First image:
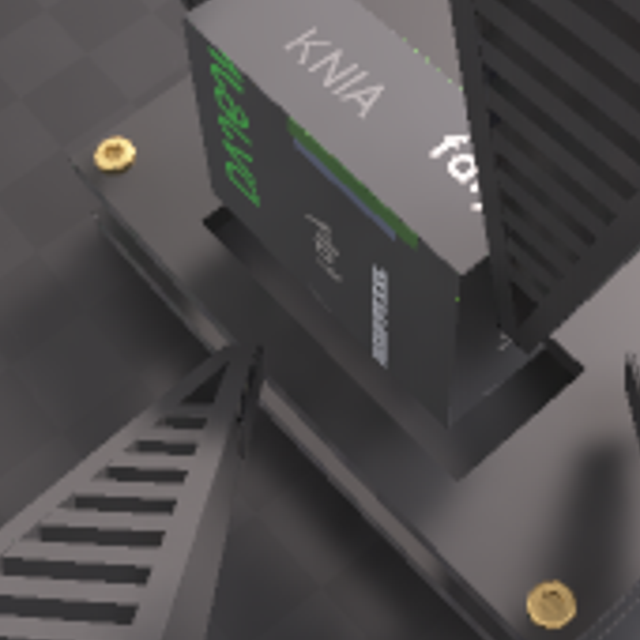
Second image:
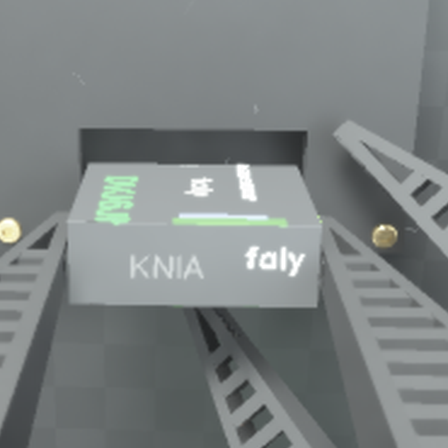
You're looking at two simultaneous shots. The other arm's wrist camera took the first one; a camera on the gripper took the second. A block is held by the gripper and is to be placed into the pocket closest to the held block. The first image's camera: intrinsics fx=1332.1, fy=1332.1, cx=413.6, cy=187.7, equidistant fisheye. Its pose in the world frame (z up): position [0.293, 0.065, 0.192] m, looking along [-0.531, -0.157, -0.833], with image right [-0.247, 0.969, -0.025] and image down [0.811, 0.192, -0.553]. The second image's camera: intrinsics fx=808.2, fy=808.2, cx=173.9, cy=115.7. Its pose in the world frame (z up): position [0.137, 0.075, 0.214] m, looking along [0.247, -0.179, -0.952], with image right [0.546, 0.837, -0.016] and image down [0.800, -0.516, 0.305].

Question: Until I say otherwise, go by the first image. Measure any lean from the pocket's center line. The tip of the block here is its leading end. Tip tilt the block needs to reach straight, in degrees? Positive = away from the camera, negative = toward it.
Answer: +2°

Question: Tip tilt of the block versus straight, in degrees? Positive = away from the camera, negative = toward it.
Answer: -2°

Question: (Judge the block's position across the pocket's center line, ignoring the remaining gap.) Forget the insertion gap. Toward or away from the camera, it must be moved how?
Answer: Away from the camera

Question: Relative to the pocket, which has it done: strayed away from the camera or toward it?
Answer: toward

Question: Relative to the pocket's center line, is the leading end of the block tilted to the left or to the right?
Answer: left

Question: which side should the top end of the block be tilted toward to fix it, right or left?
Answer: left

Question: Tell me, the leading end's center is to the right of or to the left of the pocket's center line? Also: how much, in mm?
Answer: 1.7 mm left

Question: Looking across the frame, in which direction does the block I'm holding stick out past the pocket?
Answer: To the left.
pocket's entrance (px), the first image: [386, 293]
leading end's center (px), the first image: [371, 268]
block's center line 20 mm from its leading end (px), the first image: [370, 185]
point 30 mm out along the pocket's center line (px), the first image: [376, 179]
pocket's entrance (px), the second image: [192, 176]
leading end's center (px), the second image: [192, 199]
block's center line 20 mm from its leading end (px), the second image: [192, 230]
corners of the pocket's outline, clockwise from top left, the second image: [78, 128], [307, 130], [302, 222], [81, 219]
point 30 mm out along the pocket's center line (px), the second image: [192, 227]
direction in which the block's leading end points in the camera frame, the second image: [0.01, -0.25, 0.97]
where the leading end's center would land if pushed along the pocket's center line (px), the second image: [192, 183]
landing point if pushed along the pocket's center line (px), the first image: [374, 302]
